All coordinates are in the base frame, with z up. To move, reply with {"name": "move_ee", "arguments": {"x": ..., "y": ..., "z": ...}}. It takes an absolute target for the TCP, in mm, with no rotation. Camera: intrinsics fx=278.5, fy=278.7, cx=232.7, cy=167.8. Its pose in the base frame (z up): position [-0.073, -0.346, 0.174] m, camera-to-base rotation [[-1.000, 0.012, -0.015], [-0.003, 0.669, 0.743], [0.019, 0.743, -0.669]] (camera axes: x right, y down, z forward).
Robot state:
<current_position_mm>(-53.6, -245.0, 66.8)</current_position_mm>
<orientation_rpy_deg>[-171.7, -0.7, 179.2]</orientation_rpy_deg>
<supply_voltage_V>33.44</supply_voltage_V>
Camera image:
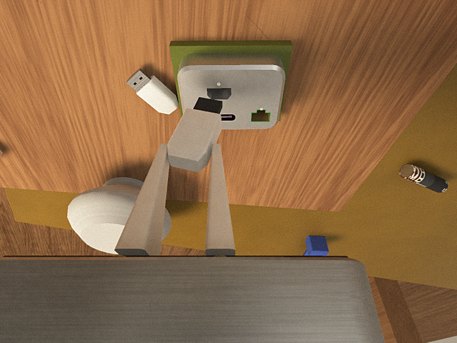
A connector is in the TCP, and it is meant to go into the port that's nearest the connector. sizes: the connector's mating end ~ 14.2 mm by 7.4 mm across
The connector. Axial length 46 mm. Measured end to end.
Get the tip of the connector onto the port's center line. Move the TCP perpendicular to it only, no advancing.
{"name": "move_ee", "arguments": {"x": -58.2, "y": -244.9, "z": 66.8}}
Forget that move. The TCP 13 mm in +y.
{"name": "move_ee", "arguments": {"x": -53.6, "y": -232.0, "z": 66.8}}
